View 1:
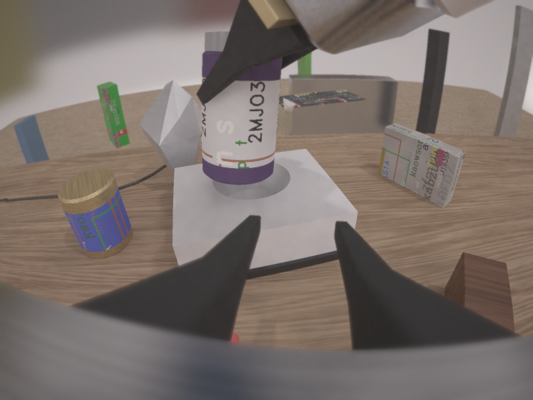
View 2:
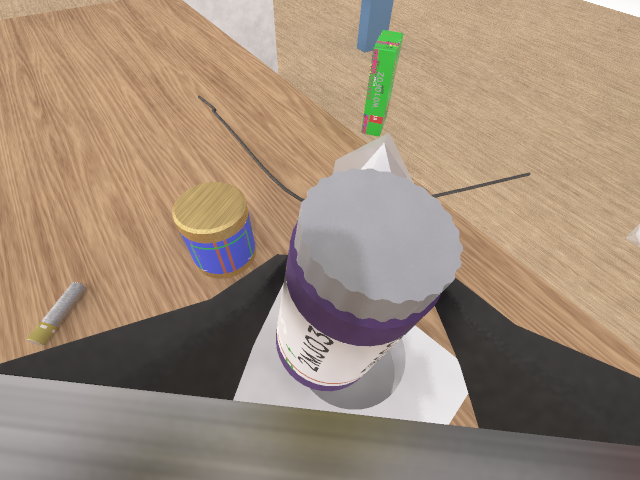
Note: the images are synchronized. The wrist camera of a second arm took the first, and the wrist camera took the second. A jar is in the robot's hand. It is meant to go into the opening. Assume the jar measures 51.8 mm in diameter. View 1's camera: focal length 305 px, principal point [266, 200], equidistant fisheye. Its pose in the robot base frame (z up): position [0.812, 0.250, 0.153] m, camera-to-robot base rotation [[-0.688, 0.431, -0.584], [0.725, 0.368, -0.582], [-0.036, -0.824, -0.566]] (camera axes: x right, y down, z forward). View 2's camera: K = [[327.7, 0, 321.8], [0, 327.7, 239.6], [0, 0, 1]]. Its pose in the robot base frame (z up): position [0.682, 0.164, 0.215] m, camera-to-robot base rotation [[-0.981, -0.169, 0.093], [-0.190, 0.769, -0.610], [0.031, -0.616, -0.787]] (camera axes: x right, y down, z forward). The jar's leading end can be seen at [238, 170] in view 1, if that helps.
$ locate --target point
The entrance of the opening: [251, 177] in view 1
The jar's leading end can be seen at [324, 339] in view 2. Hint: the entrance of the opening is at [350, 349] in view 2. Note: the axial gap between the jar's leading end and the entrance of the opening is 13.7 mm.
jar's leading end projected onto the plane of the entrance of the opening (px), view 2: [324, 348]
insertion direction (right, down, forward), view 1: [0.04, 0.82, 0.57]

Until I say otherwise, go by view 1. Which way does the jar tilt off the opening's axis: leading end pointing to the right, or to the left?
left

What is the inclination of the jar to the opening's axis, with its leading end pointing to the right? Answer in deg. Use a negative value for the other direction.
-6
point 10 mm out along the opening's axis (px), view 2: [352, 342]
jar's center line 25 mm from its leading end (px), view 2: [334, 321]
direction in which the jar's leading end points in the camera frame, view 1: [-0.06, 0.87, 0.48]
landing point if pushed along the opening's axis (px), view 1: [239, 186]

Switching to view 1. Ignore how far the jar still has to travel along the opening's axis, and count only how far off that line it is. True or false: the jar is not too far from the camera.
True

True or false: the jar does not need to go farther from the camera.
False
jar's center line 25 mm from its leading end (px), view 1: [238, 137]
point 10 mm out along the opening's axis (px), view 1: [250, 166]

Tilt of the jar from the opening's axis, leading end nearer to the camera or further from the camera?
nearer

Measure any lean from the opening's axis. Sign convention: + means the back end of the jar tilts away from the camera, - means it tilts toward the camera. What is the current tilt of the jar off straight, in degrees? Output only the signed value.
+5
